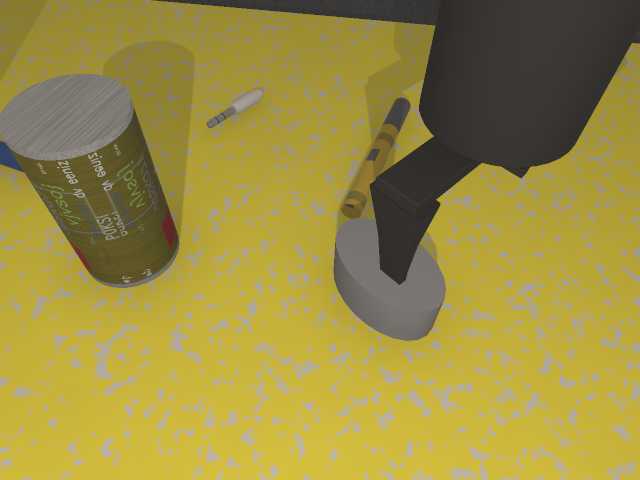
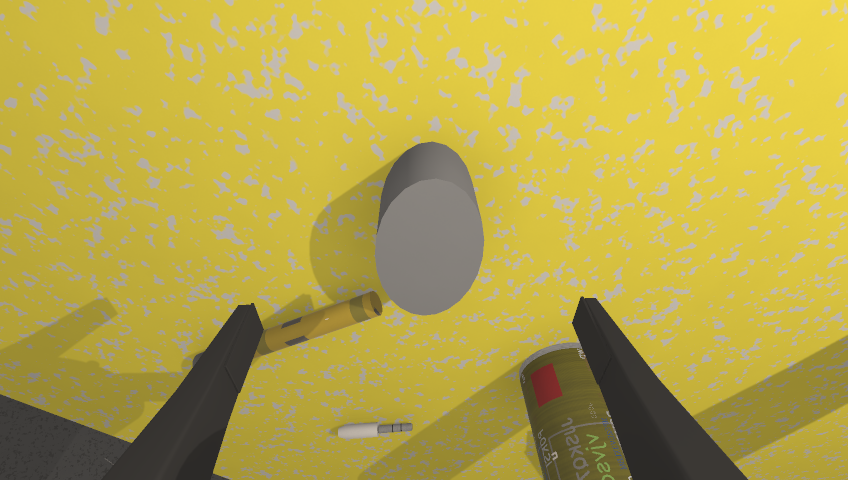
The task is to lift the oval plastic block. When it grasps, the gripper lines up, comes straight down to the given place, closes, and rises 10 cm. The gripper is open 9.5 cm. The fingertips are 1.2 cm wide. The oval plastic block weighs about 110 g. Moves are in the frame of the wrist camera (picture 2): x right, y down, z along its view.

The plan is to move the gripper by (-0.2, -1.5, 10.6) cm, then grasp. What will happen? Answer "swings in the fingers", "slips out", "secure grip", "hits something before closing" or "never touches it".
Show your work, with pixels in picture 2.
Open fingertips: (333, 253) and (500, 250)
Their height above the table: 0.7 cm
Way in: clear.
The fingers overlap it by 3.0 cm from their tips.
Width at the pads: 4.6 cm
Once gripped, the pads press on it about 15° from head-on.
Weight: about 110 g
Center of mass: (427, 233), 2.2 cm horizontally from the middle of where it's gripped
The pads can hold that.
Answer: secure grip

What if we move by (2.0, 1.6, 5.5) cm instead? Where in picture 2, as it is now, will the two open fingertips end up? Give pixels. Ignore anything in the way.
(357, 328) and (574, 323)

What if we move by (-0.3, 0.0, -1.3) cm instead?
(227, 325) and (583, 318)
